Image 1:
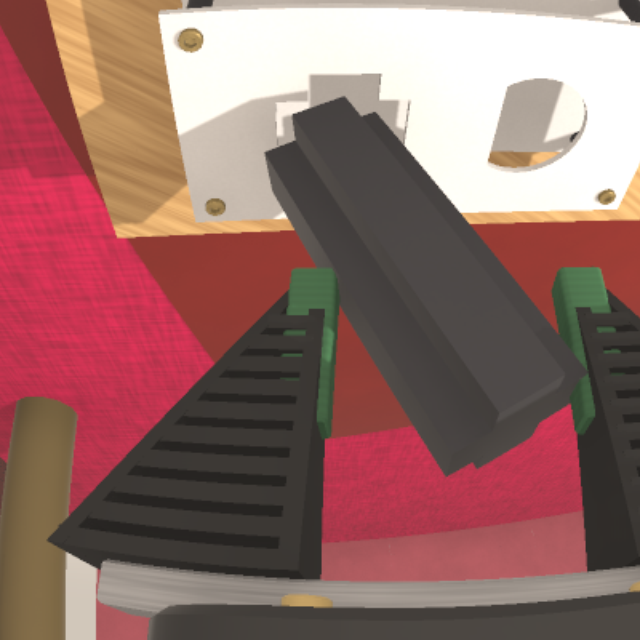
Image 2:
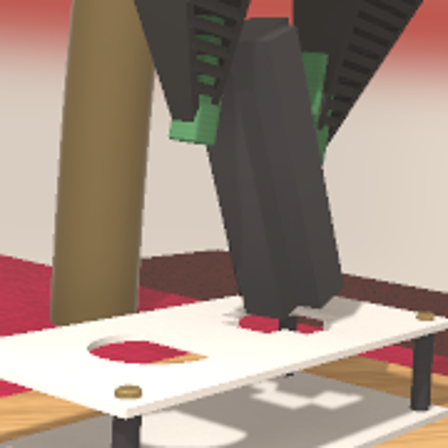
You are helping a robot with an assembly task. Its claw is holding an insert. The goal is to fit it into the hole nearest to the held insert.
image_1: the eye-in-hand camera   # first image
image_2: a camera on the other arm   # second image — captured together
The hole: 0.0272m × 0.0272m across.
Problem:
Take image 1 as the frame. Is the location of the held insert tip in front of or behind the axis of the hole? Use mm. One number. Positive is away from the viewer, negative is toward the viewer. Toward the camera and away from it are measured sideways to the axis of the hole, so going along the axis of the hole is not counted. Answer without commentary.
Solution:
0
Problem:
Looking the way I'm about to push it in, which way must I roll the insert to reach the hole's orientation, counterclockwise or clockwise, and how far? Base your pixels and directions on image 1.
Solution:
Clockwise, 6°.
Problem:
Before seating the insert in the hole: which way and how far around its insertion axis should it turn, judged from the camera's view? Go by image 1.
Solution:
clockwise 6°
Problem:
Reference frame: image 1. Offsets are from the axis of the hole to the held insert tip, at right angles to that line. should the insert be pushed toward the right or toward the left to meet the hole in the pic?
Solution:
toward the right
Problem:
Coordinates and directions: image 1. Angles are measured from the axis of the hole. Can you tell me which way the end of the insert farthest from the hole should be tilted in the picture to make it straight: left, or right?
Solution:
Left
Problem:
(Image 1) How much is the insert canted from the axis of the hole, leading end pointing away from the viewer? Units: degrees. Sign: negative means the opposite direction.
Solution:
-1
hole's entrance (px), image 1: (342, 128)
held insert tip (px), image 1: (323, 151)
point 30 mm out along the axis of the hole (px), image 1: (354, 237)
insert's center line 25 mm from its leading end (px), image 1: (382, 235)
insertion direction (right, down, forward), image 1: [-0.13, -0.78, 0.62]
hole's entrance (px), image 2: (281, 320)
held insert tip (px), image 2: (291, 291)
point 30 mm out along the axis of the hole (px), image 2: (288, 196)
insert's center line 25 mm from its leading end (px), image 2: (273, 199)
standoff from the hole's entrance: 6 mm
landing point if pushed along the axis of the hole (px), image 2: (290, 317)
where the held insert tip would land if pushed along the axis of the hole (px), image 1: (321, 131)
